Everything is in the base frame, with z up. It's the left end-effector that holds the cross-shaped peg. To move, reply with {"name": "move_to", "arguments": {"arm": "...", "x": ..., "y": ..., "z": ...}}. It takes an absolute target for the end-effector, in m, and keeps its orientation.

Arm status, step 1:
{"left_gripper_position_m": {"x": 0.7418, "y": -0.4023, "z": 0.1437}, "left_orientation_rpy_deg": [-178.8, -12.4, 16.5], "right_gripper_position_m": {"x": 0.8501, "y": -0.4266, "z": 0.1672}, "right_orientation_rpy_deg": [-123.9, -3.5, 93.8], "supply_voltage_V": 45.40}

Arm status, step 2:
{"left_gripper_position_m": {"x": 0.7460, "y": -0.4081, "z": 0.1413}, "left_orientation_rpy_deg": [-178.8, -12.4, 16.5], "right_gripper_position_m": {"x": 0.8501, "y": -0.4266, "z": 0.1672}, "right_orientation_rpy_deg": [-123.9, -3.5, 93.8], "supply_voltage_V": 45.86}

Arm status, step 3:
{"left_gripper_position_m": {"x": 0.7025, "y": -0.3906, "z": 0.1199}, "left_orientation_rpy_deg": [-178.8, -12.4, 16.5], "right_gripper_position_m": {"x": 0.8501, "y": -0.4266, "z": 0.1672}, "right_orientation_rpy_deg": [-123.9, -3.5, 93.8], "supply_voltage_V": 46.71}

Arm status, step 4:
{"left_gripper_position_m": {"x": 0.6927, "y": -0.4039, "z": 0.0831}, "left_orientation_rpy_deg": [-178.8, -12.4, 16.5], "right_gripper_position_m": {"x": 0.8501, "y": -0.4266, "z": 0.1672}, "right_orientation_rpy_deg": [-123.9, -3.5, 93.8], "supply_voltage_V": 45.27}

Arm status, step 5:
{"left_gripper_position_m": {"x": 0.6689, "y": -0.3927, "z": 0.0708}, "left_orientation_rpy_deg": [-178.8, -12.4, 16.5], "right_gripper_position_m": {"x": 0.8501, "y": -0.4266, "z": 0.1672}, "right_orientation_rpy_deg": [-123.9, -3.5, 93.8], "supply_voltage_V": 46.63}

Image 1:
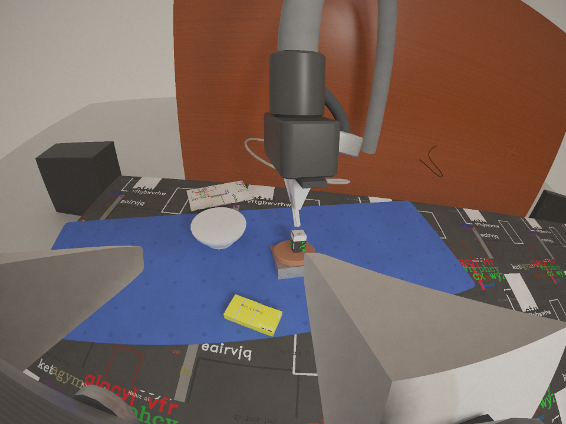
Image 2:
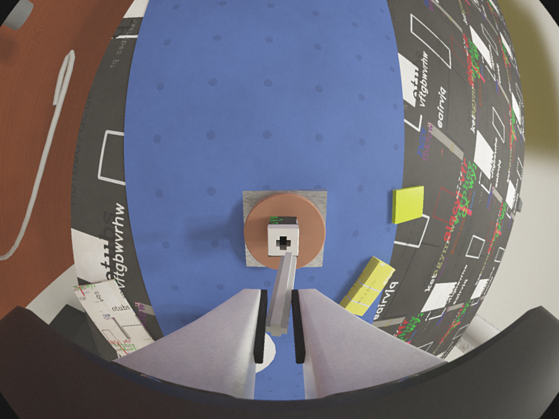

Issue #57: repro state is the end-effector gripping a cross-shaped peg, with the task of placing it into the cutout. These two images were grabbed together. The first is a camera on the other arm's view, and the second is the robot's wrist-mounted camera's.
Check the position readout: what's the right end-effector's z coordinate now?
0.1672 m

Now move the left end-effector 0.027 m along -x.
{"name": "move_to", "arguments": {"arm": "left", "x": 0.6419, "y": -0.3927, "z": 0.0708}}

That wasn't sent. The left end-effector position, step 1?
{"x": 0.7418, "y": -0.4023, "z": 0.1437}
